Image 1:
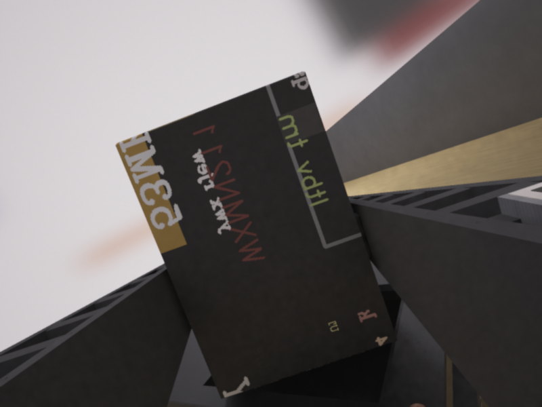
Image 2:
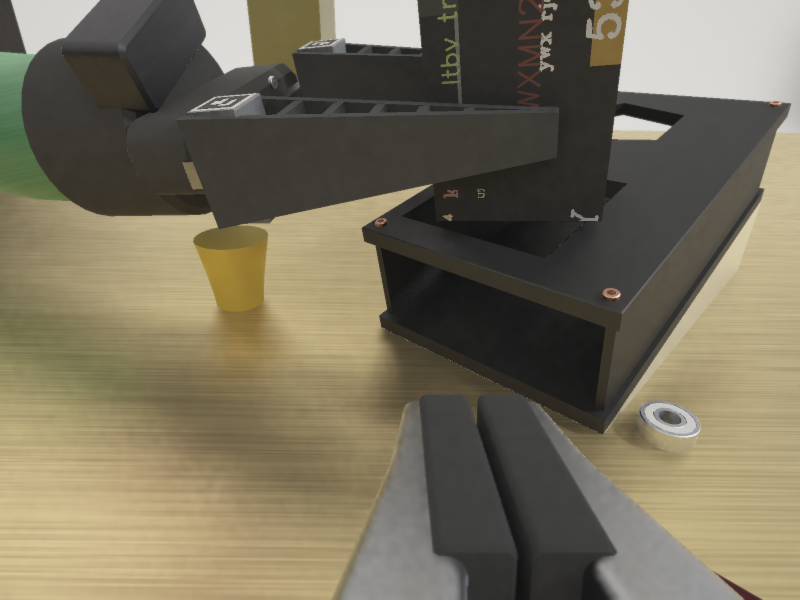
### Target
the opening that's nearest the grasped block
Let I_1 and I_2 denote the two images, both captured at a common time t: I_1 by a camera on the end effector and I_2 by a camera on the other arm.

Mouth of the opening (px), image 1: [313, 329]
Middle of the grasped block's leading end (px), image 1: [300, 324]
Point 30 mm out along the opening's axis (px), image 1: [287, 256]
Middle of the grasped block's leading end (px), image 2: [519, 188]
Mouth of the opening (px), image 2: [513, 200]
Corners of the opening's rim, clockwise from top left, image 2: [408, 215], [492, 161], [620, 184], [543, 254]
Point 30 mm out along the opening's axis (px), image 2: [513, 120]
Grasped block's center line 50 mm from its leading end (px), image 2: [522, 46]
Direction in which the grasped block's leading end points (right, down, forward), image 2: [0.12, 0.81, 0.58]
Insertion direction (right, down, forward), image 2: [0.13, 0.80, 0.59]
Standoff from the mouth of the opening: 3 mm
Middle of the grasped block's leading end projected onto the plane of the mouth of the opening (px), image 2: [519, 194]
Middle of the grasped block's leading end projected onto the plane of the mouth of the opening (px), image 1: [302, 330]

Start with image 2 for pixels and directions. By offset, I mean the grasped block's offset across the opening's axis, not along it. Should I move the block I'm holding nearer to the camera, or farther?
I should move it nearer.

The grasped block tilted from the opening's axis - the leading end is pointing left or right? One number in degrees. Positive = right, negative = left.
-1

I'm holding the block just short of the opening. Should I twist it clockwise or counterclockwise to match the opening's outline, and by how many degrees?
Clockwise, 29 degrees.

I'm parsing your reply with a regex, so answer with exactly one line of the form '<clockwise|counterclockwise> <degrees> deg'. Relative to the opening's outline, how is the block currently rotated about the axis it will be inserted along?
counterclockwise 29 deg

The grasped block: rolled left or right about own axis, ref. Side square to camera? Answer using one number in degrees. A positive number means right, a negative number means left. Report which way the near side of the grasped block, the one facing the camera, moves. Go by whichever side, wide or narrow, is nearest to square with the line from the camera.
-2

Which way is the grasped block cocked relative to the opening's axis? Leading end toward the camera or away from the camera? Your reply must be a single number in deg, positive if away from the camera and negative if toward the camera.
-1

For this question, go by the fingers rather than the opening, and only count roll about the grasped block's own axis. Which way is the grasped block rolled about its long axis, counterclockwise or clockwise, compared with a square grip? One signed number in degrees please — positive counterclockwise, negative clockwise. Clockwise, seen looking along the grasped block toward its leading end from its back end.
0

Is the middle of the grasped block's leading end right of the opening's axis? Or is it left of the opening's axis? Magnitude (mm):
Right, 2 mm

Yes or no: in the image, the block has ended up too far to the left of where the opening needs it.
No
